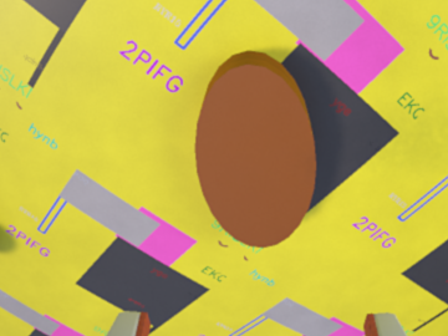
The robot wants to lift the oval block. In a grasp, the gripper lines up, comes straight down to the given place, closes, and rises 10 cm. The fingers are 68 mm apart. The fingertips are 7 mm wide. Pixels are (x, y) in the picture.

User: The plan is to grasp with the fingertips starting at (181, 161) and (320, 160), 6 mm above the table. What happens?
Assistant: It's held firmly, and lifts cleanly.
